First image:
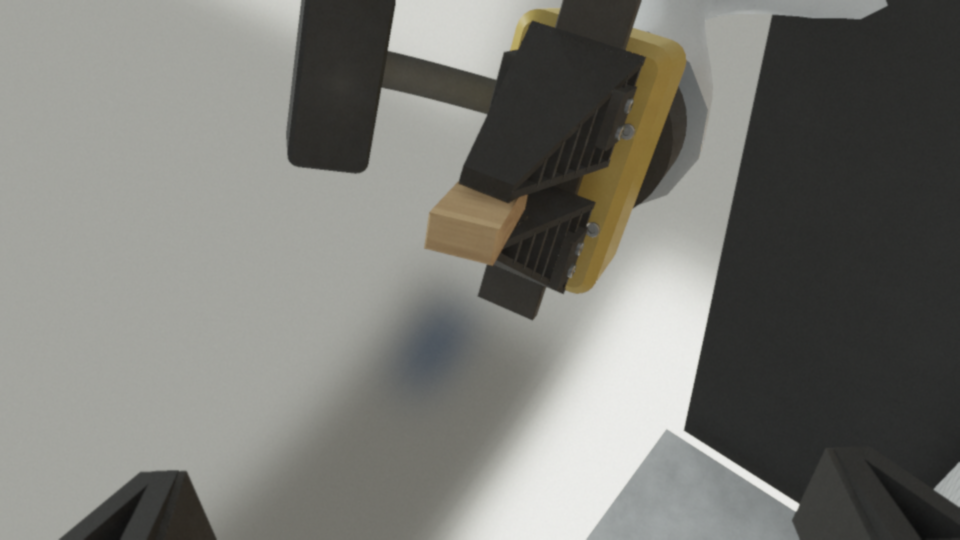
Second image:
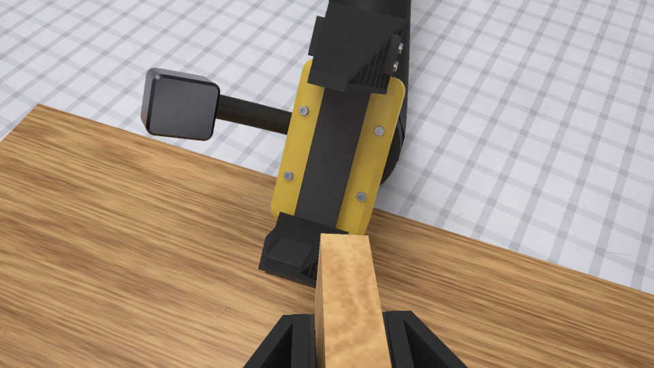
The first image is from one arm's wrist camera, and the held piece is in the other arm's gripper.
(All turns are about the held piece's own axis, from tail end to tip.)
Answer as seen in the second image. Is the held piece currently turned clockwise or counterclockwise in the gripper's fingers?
Clockwise

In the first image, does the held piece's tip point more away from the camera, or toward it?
Toward

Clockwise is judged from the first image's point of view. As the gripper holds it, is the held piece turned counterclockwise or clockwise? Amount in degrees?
Counterclockwise, 5 degrees

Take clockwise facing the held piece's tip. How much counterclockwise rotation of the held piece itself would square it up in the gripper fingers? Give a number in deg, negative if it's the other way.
-5

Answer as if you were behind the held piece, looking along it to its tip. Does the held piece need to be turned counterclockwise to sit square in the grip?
Yes
